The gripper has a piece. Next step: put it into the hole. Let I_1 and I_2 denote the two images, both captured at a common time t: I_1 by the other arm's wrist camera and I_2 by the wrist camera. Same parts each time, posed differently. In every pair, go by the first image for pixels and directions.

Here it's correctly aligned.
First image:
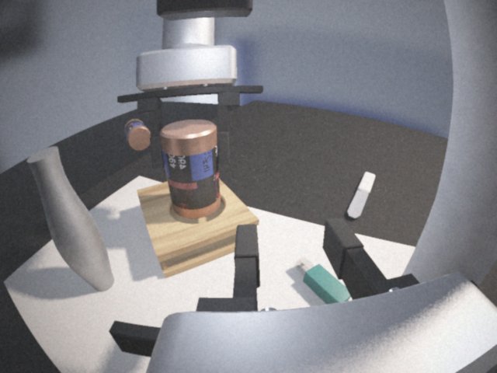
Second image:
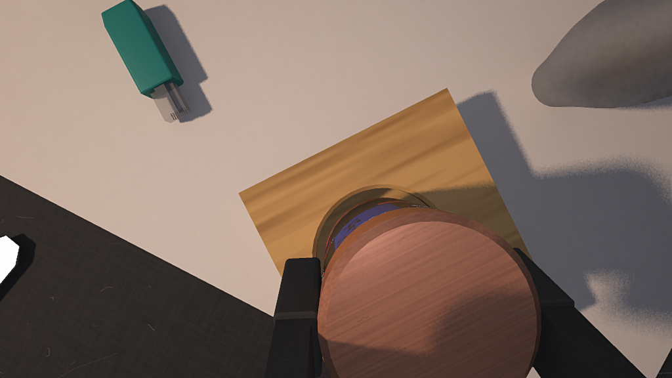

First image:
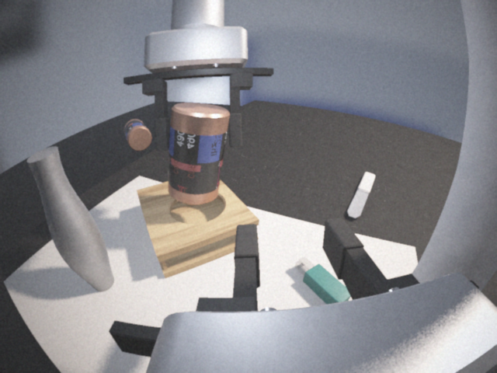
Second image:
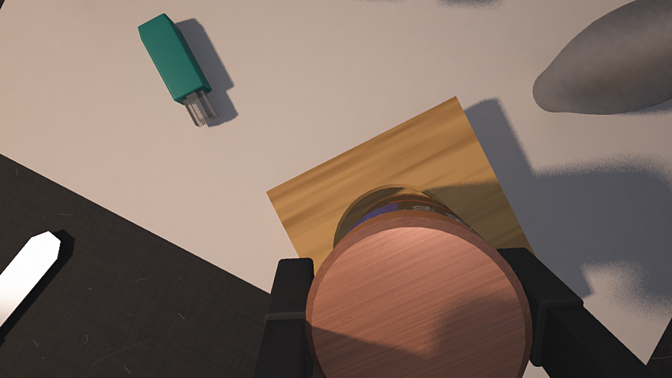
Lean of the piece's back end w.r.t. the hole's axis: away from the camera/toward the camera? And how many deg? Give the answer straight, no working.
0°
